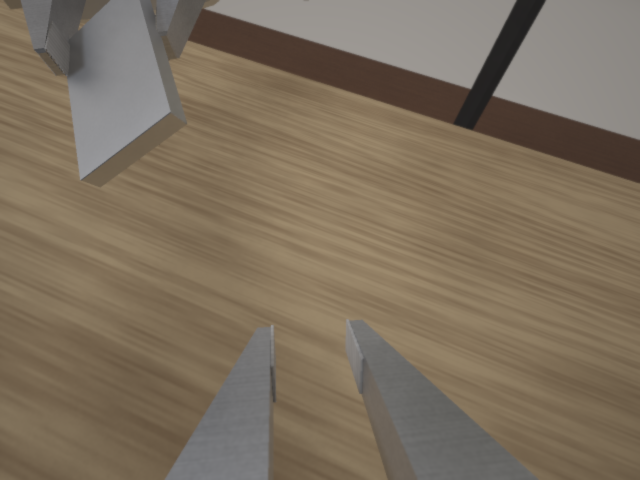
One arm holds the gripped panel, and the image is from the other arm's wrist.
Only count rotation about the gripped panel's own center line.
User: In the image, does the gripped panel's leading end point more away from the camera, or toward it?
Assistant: toward
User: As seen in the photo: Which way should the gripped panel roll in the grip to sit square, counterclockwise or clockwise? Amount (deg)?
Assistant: clockwise, 24°
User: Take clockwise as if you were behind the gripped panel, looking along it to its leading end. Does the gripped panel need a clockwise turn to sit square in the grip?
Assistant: no
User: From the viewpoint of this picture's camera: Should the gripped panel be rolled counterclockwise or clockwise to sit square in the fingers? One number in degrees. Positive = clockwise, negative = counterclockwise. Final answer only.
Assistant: 24
